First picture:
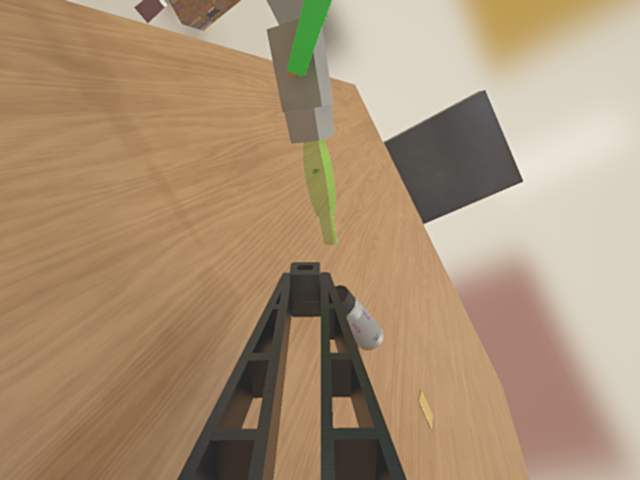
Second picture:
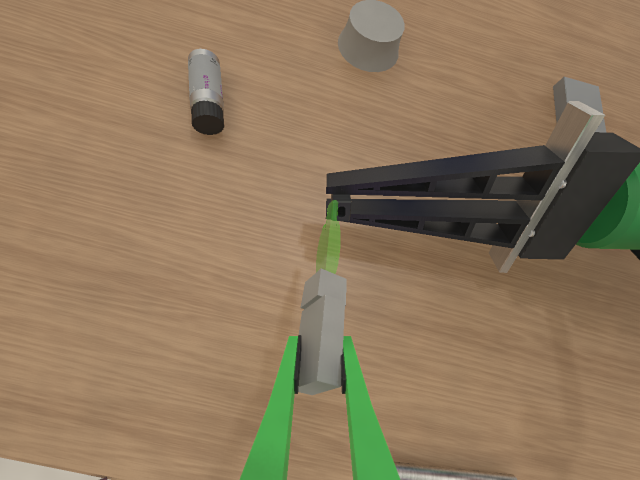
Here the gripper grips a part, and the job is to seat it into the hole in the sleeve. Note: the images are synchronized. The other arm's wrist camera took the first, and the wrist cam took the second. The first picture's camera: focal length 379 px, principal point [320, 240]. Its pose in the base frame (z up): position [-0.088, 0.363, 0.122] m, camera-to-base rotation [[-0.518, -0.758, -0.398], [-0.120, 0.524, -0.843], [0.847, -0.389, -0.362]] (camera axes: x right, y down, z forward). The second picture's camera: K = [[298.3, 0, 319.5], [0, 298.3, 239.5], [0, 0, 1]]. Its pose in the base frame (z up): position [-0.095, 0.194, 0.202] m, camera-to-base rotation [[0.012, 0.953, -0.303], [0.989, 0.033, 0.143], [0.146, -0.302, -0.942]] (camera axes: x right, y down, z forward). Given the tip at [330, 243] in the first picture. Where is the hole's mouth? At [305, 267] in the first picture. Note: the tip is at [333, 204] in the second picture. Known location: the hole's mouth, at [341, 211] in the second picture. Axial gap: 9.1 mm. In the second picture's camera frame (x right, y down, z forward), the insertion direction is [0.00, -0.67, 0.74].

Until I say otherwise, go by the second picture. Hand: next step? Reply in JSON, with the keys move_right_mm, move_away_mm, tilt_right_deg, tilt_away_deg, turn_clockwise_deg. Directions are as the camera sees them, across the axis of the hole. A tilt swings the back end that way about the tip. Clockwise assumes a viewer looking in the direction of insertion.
{"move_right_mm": 4.2, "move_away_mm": 12.0, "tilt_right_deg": 7, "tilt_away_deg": -8, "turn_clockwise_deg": -31}

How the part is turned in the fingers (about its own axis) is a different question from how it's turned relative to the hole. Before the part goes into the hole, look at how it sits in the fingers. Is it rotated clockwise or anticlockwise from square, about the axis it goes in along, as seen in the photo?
It's rotated clockwise from square.

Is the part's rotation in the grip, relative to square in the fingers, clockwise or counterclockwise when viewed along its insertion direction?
Clockwise
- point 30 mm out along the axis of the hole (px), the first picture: [302, 203]
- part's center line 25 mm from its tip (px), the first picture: [321, 188]
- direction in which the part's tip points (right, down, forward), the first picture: [0.17, 0.92, 0.36]
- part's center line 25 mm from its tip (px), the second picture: [329, 242]
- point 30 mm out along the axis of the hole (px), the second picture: [344, 248]
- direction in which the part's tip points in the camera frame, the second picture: [0.10, -0.77, 0.63]
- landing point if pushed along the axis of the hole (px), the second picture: [332, 194]
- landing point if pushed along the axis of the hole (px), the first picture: [330, 261]
